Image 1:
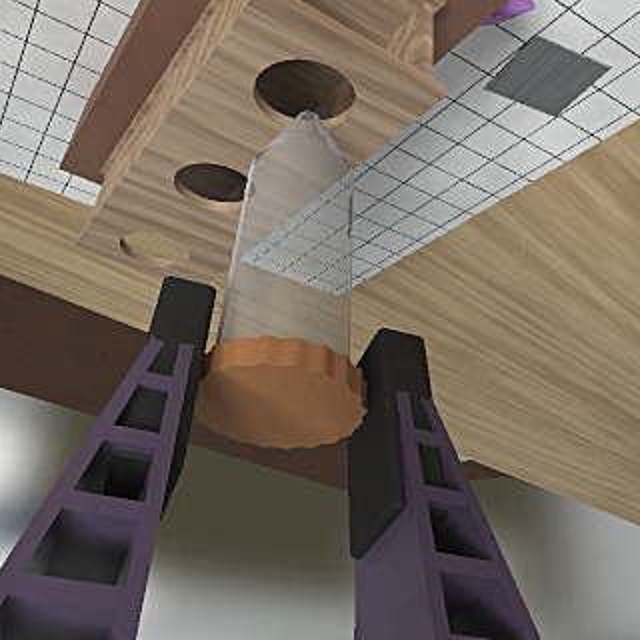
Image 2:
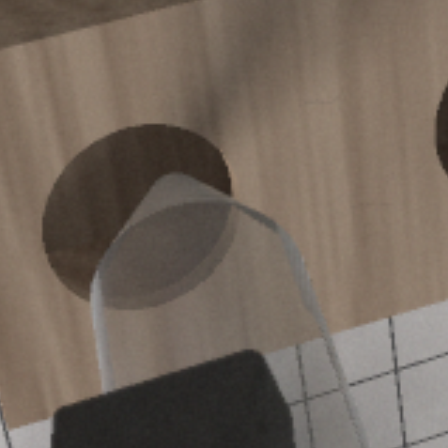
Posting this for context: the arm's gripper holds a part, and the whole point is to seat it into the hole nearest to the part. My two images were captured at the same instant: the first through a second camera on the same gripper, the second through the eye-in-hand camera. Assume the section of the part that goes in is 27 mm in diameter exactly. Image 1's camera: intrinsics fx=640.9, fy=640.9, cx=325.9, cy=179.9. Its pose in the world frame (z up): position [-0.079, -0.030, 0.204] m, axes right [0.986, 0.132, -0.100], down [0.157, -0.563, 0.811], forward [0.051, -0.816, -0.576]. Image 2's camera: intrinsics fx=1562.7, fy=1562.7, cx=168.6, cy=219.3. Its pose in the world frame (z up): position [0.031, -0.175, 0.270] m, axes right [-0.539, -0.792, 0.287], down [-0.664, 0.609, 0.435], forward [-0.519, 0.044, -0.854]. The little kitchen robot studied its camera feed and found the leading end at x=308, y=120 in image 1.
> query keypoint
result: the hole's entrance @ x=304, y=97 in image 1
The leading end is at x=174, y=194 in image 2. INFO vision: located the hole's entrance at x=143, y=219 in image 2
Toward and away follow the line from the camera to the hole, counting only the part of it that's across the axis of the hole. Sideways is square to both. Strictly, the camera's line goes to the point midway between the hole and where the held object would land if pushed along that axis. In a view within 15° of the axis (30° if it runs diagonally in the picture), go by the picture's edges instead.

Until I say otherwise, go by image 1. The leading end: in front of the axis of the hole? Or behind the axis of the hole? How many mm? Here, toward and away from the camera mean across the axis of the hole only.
5.7 mm behind
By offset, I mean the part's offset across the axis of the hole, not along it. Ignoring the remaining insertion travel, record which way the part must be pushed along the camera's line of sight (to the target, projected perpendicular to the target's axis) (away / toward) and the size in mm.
Toward, 5.7 mm
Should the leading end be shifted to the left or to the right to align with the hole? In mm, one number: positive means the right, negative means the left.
-2.0
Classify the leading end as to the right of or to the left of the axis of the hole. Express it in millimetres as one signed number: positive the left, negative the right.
-2.0
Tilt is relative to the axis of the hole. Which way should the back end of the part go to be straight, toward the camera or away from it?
Away from the camera, by 11°.
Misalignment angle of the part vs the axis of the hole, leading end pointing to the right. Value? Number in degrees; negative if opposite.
-1
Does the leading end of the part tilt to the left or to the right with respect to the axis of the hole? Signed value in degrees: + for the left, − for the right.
1
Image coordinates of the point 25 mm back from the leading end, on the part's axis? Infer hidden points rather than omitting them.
x=301, y=182
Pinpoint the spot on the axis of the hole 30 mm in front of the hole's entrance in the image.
x=290, y=185
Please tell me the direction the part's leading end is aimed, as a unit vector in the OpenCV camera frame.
[0.05, -0.70, 0.71]
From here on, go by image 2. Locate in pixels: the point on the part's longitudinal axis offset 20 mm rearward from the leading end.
x=194, y=275
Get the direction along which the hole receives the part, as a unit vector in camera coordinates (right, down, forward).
[-0.29, -0.43, 0.85]
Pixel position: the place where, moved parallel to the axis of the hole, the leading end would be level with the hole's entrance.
x=167, y=184
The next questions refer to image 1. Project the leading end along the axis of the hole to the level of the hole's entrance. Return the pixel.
x=309, y=112
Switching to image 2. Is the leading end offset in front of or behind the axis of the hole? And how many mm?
2.5 mm in front
